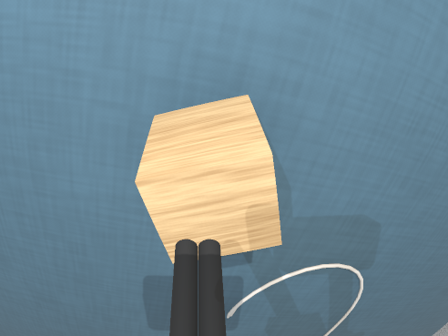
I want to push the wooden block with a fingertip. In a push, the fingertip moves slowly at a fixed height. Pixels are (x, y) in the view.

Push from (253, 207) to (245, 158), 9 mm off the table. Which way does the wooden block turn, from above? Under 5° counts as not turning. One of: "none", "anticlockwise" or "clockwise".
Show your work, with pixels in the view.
In the view, it goes mostly up.
The center of mass is at (212, 174). Projected to the push's height, it's at (211, 152).
The push's line passes right of the center of mass.
Pushing up, right of the center of mass, turns it counterclockwise.
Answer: anticlockwise
